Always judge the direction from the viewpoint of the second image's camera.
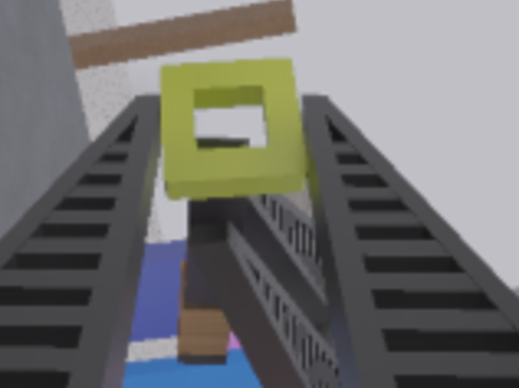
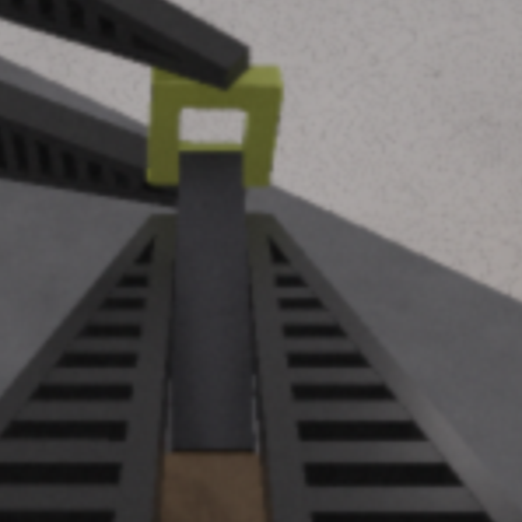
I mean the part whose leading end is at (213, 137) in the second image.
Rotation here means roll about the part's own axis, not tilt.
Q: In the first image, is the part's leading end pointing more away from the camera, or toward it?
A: Away
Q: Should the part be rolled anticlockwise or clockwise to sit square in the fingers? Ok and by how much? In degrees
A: 4.2° anticlockwise
